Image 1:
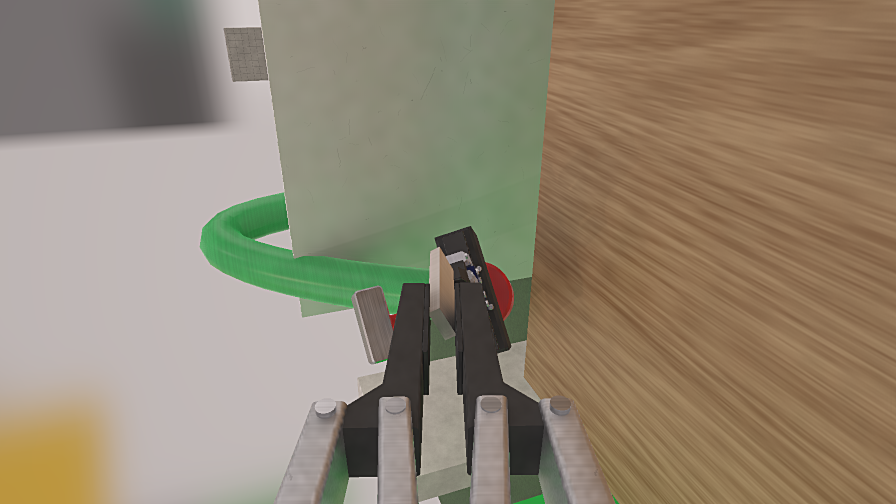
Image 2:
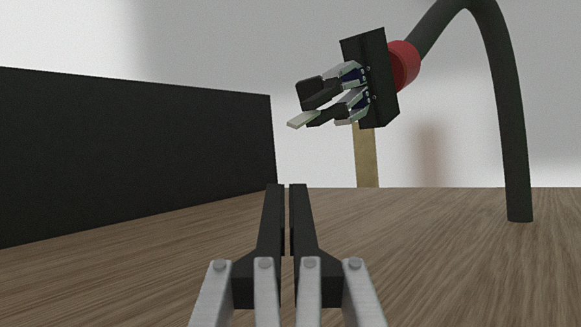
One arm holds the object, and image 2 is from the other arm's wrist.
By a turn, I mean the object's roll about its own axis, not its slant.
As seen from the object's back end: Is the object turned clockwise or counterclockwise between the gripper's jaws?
Counterclockwise
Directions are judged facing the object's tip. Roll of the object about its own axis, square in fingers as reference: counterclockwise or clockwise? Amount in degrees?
28.1° clockwise
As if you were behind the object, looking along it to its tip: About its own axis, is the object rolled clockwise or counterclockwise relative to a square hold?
Counterclockwise
